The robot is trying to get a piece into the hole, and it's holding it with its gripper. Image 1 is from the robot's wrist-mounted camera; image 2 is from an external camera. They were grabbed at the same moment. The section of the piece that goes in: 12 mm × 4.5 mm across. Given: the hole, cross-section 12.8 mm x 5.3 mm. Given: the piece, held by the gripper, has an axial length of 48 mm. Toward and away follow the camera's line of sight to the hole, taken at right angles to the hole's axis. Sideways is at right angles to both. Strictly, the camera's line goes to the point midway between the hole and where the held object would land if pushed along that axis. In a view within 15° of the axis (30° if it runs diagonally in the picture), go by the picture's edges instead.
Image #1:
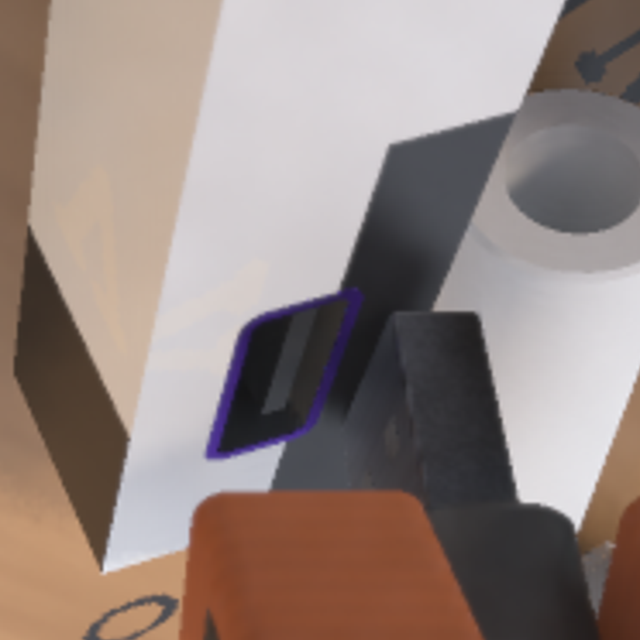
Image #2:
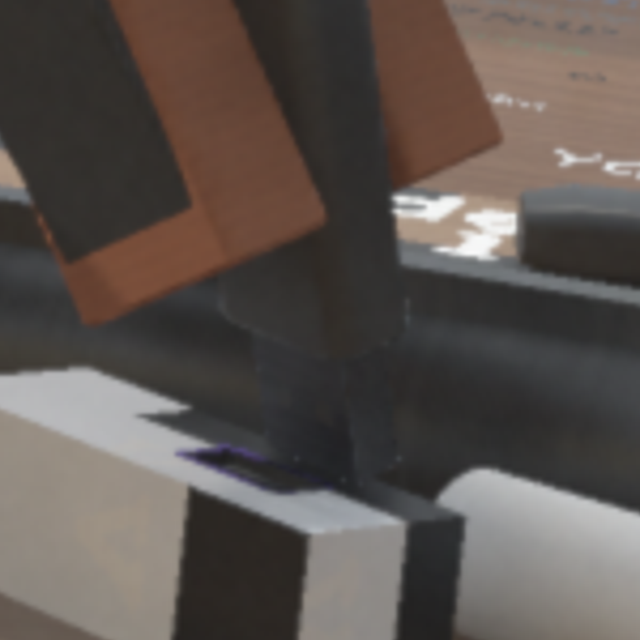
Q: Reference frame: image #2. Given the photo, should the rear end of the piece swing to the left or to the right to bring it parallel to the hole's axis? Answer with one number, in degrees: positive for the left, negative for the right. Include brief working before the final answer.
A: Tip at (332, 456)
30 mm back along its center line: (288, 119)
If it were straight, that would be at (373, 96)
The difference has a component of 81.4 px to the left
At about 12.41 px/mm, that's 81.4 / 12.41 = 6.6 mm
Its rear end leans asin(6.6 / 30) = 13° that way, so its tip points to the right
=> -13

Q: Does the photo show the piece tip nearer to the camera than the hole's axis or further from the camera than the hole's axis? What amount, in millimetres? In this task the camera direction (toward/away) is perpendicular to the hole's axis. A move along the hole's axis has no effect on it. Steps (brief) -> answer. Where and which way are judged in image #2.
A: Image #2: tip at (332, 456), hole at (254, 470)
Image #1: tip at (406, 371), hole at (279, 379)
Let g be the gap along the axis, d the offset away from image #2's camera, and s the offset to the right in image #2
s ≈ 6.2 mm
In image #2 it looks 1.7 mm out along the axis: 0.97 g + 0.24 d = 1.7
In image #1 it looks 6.0 mm across the axis (right is positive): 0.9 d + 0.43 s = 6.0
Solving: g = 0.8 mm, d = 3.7 mm
=> further, 3.7 mm

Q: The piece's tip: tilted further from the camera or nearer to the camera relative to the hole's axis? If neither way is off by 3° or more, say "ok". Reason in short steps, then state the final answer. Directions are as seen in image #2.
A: If it were straight, the piece would be seen about 76° from end-on
It's seen about 64° from end-on
Its rear end leans 76 - 64 = 12° nearer to the camera, so its tip points further from the camera
=> further

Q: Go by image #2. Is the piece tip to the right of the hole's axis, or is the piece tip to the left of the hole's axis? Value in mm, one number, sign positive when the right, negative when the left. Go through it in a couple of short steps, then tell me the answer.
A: Tip at (332, 456), hole at (254, 470)
Gap along the axis ≈ 0.9 mm
Pushed straight in, it lands at (331, 467)
Its miss has a component of 76.7 px to the right
Scale that way ≈ 12.31 px/mm
Offset = 76.7 / 12.31 = 6.2 mm
=> 6.2
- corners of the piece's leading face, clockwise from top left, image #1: (390, 308), (480, 308), (420, 427), (339, 427)
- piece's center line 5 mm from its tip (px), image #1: (421, 453)
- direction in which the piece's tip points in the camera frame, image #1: [0.00, -0.84, 0.54]
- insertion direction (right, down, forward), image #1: [-0.31, -0.79, 0.54]
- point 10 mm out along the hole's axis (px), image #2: (267, 349)
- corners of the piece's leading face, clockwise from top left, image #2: (265, 447), (307, 426), (400, 466), (358, 487)
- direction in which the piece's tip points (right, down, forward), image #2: [0.09, 0.95, 0.30]
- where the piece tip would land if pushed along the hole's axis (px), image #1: (398, 357)
